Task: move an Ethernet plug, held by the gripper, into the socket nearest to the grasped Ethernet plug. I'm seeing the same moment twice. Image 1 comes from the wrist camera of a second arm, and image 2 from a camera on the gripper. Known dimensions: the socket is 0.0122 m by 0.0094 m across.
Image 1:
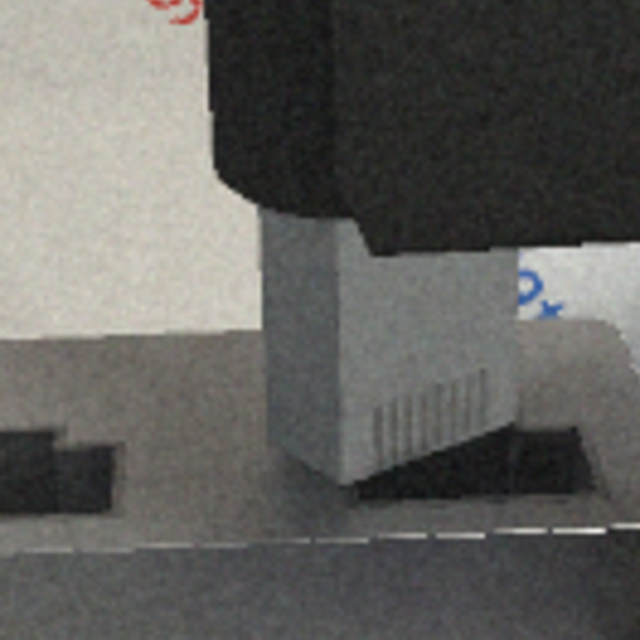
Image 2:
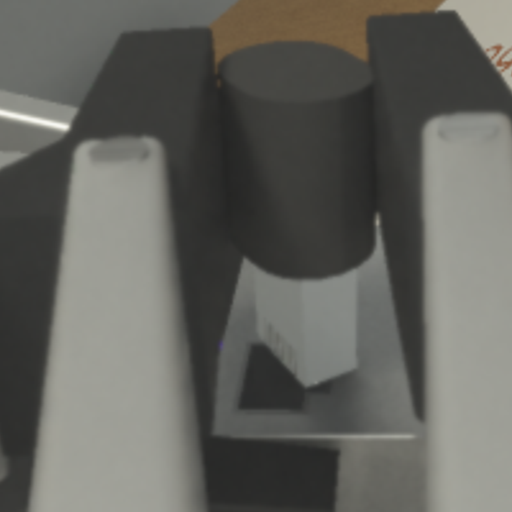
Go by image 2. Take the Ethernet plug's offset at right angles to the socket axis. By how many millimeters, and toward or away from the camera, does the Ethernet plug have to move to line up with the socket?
3 mm toward the camera.

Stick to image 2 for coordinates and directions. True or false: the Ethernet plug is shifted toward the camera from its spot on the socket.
False

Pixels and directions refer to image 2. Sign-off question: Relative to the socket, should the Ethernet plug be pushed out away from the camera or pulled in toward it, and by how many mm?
In toward the camera, 3 mm

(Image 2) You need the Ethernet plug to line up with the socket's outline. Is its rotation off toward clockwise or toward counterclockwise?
It's off toward counterclockwise.

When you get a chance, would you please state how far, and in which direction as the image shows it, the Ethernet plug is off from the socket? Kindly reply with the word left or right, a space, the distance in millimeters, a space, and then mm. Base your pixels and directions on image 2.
right 4 mm

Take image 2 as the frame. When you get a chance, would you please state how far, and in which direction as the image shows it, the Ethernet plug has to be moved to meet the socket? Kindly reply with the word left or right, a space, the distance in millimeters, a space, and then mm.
left 4 mm

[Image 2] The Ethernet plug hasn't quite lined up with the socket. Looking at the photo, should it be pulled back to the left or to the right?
It should be pulled back to the left.
